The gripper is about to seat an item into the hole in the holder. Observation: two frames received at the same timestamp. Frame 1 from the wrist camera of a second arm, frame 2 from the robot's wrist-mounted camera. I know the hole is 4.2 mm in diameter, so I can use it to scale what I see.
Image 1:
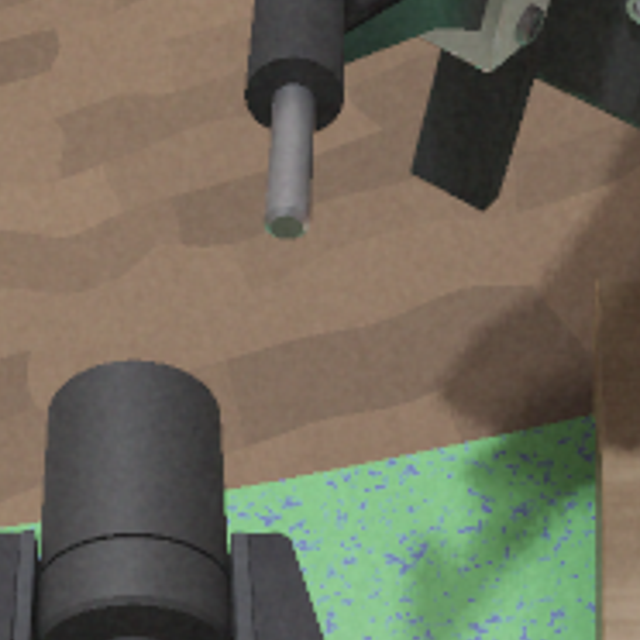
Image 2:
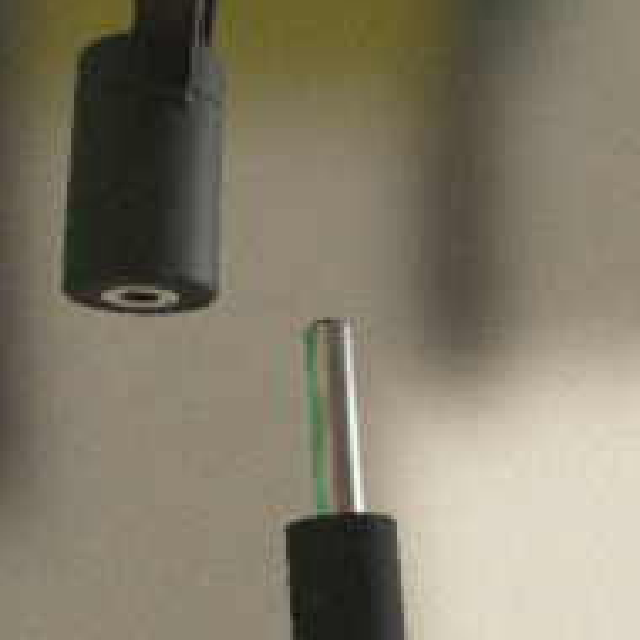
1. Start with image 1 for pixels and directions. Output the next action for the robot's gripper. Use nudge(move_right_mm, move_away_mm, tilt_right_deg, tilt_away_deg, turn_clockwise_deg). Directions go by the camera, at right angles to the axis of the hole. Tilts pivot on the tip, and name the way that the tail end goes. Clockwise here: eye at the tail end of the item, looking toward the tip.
nudge(-14.1, 16.8, -7, 3, 0)
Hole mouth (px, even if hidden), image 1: (134, 416)
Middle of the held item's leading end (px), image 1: (286, 227)
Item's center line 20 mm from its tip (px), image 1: (294, 84)
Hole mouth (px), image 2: (139, 296)
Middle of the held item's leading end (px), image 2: (327, 324)
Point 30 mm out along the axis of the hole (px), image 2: (131, 604)
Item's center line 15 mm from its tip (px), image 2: (338, 490)
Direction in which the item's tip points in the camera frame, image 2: [-0.07, -0.93, 0.35]
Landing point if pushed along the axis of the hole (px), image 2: (327, 264)
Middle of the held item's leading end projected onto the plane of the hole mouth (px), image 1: (292, 271)
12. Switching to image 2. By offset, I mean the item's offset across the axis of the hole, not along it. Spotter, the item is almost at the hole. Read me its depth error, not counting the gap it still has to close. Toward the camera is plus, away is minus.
+13 mm
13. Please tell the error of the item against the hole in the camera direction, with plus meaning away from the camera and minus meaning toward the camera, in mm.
-13 mm
